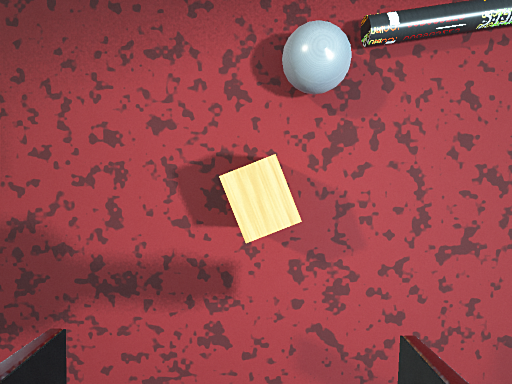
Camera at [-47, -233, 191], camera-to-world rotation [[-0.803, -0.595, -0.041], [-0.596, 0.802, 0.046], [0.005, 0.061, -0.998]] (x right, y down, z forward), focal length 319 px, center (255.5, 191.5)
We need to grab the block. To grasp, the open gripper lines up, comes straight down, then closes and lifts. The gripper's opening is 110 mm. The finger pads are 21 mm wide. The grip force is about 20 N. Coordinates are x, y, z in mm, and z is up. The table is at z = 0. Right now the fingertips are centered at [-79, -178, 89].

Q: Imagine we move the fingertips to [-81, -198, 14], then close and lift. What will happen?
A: The fingers miss it, and close on air.

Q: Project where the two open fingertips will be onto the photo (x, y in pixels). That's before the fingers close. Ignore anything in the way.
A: [167, 255] and [363, 259]

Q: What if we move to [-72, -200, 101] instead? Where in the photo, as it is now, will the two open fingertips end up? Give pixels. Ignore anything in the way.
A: [66, 308] and [445, 316]

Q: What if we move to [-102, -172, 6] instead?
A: [175, 308] and [360, 311]
